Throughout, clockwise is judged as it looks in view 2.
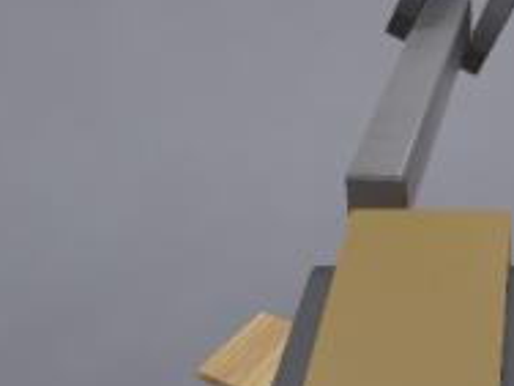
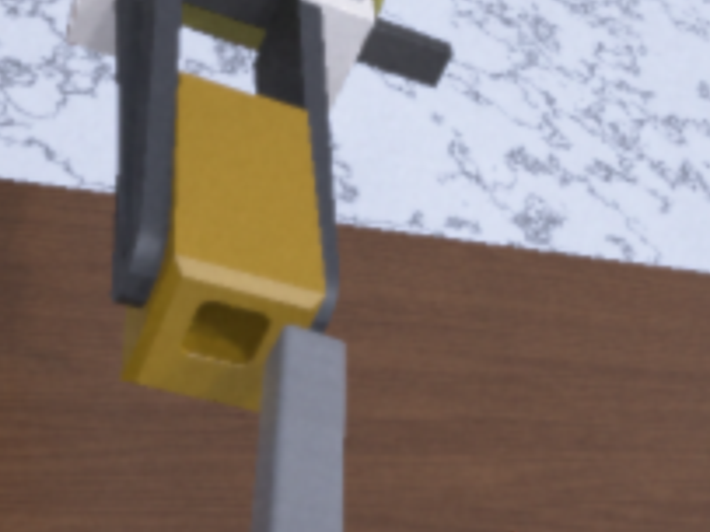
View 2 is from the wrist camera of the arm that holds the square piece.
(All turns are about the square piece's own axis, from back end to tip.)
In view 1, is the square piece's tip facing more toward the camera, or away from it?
toward
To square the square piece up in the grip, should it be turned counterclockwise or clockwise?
counterclockwise
